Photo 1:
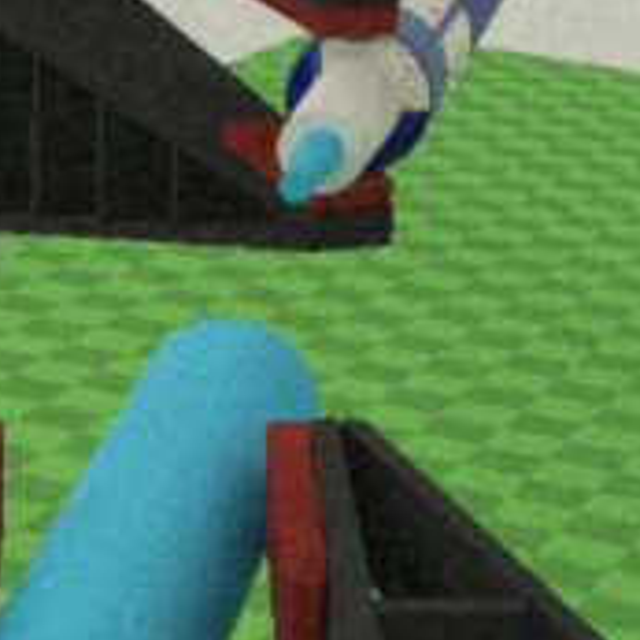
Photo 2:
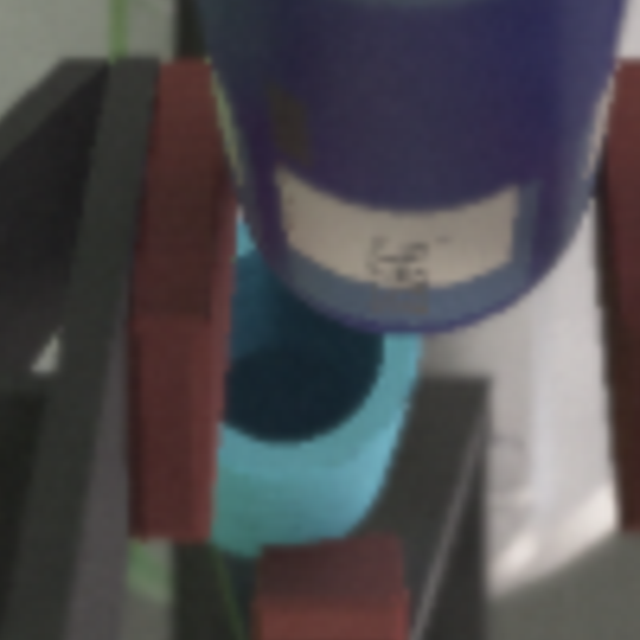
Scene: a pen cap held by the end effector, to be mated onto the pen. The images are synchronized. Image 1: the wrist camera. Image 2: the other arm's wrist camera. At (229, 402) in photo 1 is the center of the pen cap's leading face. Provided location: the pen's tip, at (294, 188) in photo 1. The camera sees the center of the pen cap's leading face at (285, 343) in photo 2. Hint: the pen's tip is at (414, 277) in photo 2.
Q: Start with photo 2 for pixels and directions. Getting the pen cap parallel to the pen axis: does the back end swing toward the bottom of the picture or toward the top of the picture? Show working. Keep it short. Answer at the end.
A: Leading end at (285, 343)
30 mm back along its center line: (278, 412)
If it were straight, that would be at (299, 430)
The difference has a component of 17.5 px toward the top of the picture
At about 21.28 px/mm, that's 17.5 / 21.28 = 0.8 mm
Its back end leans asin(0.8 / 30) = 2° that way, so its leading end points toward the bottom of the picture
So: Down

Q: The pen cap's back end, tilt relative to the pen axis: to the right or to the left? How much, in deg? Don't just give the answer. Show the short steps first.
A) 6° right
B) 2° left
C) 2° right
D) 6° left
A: Leading end at (285, 343)
30 mm back along its center line: (278, 412)
If it were straight, that would be at (299, 430)
The difference has a component of 21.5 px to the left
At about 21.13 px/mm, that's 21.5 / 21.13 = 1.0 mm
Its back end leans asin(1.0 / 30) = 2° that way, so its leading end points to the right
So: B

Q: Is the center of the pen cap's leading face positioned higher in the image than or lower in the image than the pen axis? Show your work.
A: Leading end at (285, 343), pen at (414, 277)
Gap along the axis ≈ 30.5 mm
Pushed straight on, it lands at (266, 229)
Its miss has a component of 46.5 px toward the top of the picture
Scale that way ≈ 27.17 px/mm
Offset = 46.5 / 27.17 = 1.7 mm
So: Higher

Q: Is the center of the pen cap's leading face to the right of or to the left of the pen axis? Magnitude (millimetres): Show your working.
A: Leading end at (285, 343), pen at (414, 277)
Gap along the axis ≈ 30.5 mm
Pushed straight on, it lands at (266, 229)
Its miss has a component of 148.7 px to the left
Scale that way ≈ 27.23 px/mm
Offset = 148.7 / 27.23 = 5.5 mm
So: Left, 5.5 mm
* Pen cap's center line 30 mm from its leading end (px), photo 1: (128, 607)
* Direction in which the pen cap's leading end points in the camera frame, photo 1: [0.11, -0.23, 0.97]
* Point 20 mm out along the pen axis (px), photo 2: (414, 351)
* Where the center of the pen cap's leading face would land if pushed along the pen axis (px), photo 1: (317, 263)

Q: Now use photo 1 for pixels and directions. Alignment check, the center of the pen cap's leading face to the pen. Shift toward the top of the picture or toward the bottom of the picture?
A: Up

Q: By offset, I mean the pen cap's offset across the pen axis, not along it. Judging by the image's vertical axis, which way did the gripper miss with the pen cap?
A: Down
